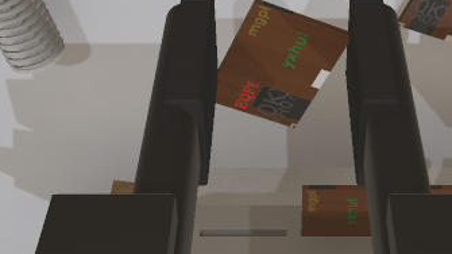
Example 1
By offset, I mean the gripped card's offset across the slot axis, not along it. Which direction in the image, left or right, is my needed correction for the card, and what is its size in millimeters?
Left, 3.0 mm

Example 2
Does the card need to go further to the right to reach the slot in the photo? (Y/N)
N

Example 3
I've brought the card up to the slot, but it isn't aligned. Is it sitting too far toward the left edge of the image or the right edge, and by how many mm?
The right edge, 3.0 mm

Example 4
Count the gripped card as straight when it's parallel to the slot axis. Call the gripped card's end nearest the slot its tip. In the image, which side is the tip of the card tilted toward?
Left
